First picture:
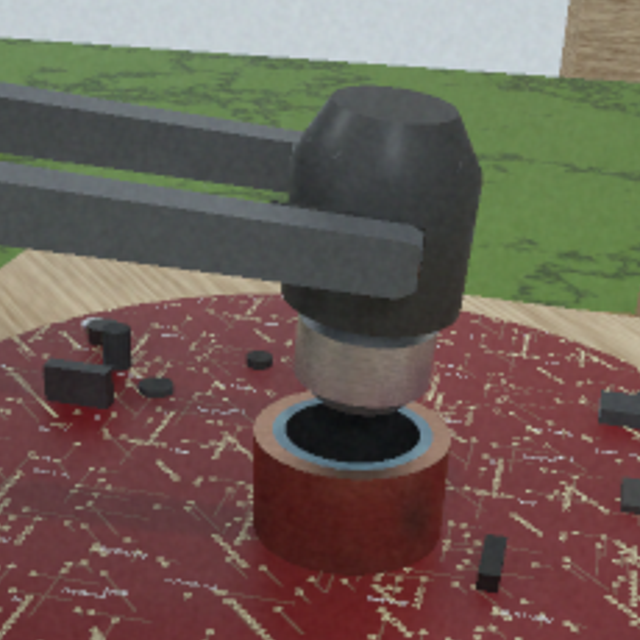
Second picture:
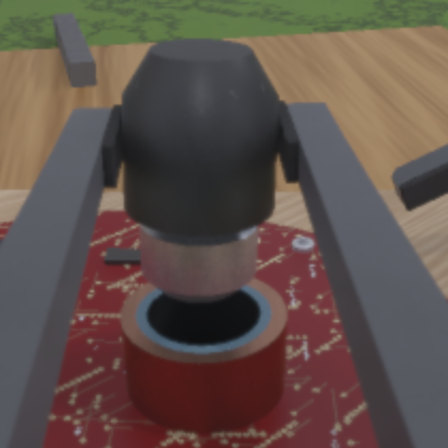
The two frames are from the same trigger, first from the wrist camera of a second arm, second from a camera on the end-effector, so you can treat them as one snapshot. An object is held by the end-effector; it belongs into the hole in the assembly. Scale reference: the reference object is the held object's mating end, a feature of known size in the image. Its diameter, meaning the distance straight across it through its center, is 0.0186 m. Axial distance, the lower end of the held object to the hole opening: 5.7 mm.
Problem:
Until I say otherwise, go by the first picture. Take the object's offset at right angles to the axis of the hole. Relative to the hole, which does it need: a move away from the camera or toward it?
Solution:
toward
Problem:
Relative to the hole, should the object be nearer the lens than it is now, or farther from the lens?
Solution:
Nearer
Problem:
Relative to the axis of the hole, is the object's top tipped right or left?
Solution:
Right
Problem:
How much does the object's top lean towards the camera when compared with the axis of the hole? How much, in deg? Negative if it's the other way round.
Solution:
2
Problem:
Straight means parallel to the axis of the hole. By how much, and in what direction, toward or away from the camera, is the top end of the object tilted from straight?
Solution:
2° toward the camera
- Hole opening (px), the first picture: [352, 430]
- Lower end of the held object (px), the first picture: [359, 391]
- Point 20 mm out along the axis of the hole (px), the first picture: [360, 294]
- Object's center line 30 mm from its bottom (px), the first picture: [386, 176]
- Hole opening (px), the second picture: [203, 312]
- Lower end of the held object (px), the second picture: [198, 282]
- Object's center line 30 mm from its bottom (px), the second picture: [200, 106]
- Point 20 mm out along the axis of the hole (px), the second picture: [200, 206]
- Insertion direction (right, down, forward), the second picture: [0.02, 0.97, 0.24]
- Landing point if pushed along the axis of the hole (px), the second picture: [199, 311]
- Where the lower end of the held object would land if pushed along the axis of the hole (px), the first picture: [357, 429]
